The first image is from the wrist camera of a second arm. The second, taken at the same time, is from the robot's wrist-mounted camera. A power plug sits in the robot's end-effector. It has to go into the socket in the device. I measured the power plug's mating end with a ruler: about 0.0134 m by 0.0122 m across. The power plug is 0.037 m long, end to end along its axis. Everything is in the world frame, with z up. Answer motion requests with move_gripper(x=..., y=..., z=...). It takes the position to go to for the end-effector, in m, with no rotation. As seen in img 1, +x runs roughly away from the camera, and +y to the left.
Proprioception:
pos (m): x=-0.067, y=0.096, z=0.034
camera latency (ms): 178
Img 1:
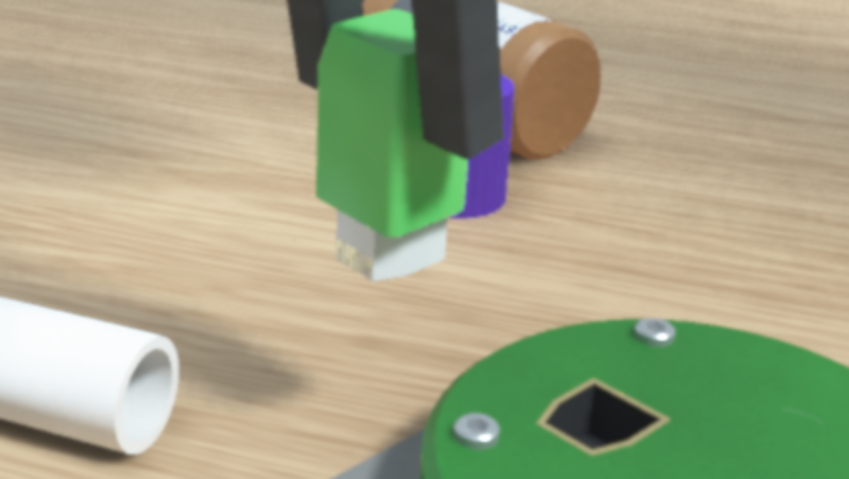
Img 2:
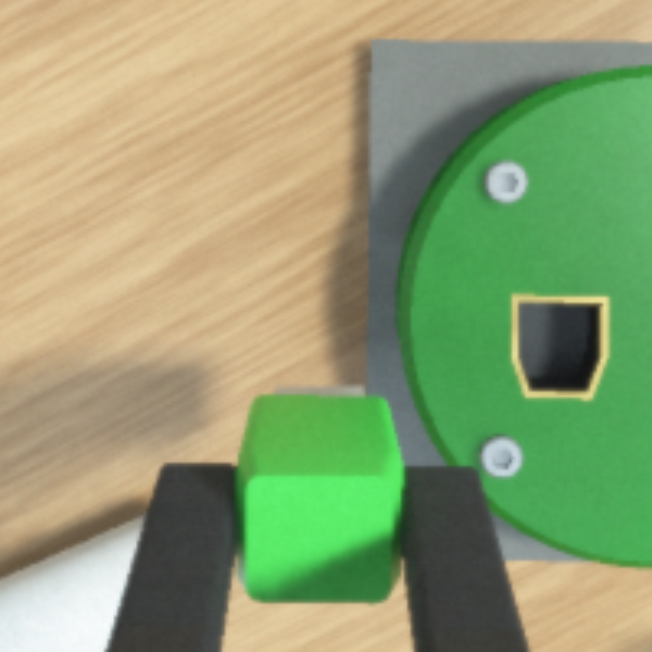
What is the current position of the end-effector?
x=-0.067, y=0.096, z=0.034

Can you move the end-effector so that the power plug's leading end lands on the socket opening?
move_gripper(x=-0.086, y=0.064, z=0.019)

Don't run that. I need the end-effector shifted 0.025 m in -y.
move_gripper(x=-0.067, y=0.071, z=0.034)
